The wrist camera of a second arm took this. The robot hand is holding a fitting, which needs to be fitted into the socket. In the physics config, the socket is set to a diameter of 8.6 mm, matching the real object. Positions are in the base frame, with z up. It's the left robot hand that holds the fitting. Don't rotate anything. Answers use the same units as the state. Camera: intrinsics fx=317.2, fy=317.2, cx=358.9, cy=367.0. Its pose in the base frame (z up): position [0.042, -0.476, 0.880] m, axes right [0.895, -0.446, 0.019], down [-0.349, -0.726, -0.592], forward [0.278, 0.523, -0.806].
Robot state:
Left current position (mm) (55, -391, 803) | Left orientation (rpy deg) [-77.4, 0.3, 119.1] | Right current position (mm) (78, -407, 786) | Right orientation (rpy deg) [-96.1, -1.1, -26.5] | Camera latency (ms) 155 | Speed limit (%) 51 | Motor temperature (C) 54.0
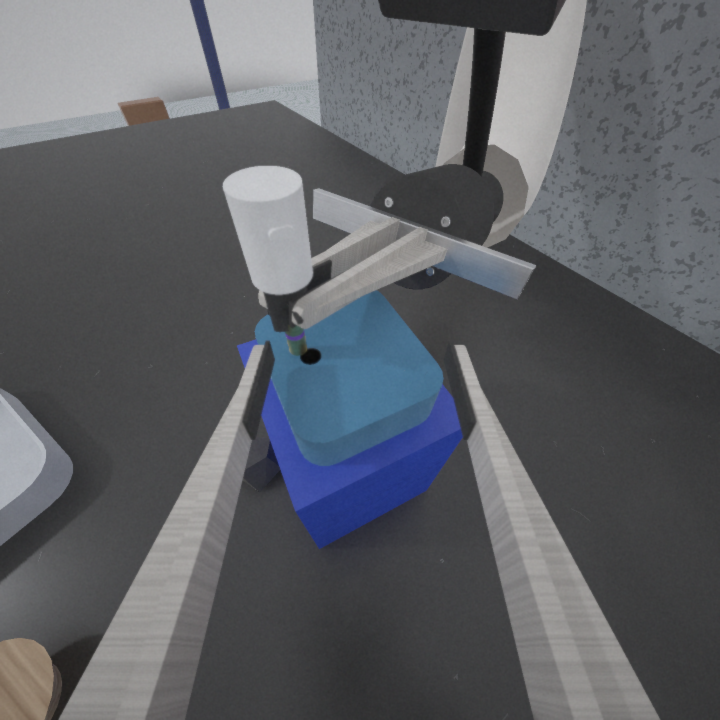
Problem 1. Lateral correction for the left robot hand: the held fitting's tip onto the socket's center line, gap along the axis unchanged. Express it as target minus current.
(4, -3, 0)
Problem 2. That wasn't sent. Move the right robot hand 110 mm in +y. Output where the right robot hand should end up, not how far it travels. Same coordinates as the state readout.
(78, -297, 786)
